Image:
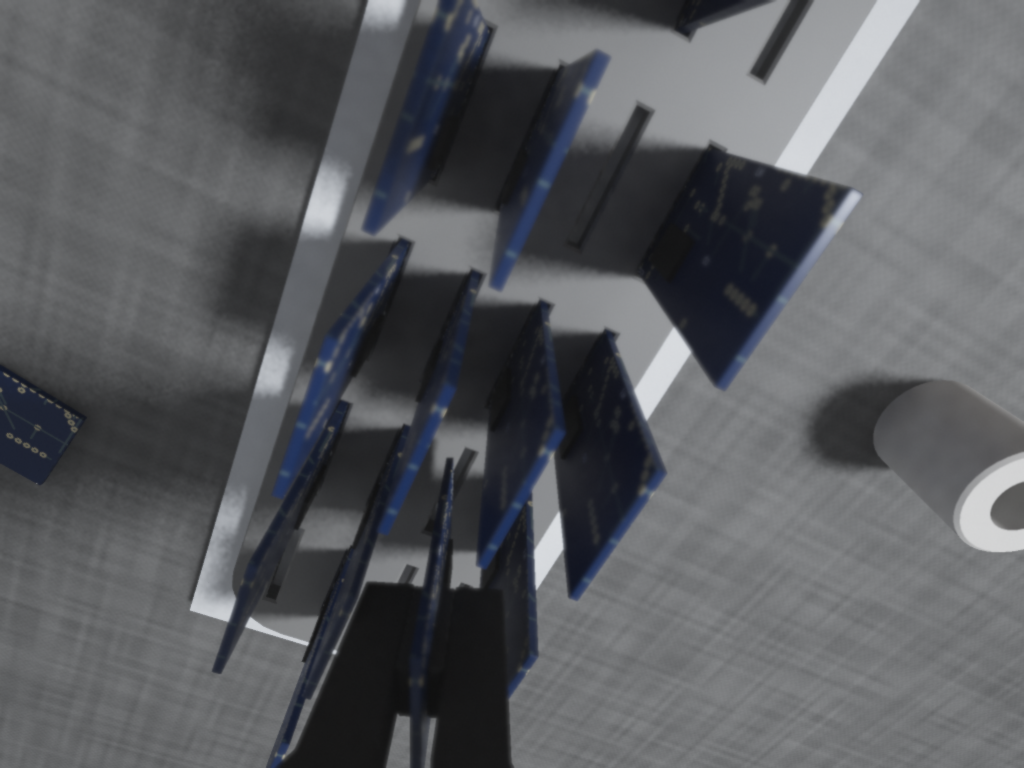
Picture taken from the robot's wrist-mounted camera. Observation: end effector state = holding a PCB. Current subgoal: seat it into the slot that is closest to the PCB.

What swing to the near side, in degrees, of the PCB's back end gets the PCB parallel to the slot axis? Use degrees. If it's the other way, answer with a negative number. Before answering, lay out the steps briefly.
If it were straight, the PCB would be seen about 39° from end-on
It's seen about 33° from end-on
Its back end leans 39 - 33 = 6° to the near side, so its tip points to the far side
Answer: -6

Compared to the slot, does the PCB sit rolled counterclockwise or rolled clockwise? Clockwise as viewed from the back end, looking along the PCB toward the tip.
Counterclockwise

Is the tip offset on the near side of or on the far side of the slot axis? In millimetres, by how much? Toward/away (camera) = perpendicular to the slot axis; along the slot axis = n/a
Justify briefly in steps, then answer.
Tip at [448, 508], slot at [448, 493]
Gap along the axis ≈ 8.7 mm
Pushed straight in, it lands at [452, 485]
Its miss has a component of 9.2 px to the near side
Scale that way ≈ 3.32 px/mm
Offset = 9.2 / 3.32 = 2.8 mm
Answer: Near side, 2.8 mm

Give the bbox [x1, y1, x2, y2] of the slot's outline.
[423, 448, 475, 535]

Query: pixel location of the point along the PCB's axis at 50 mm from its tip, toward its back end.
[420, 695]

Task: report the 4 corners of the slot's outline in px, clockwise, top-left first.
[464, 448], [475, 453], [433, 535], [423, 531]

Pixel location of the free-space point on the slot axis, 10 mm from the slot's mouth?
[444, 520]

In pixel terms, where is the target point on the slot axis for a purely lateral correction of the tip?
[444, 517]
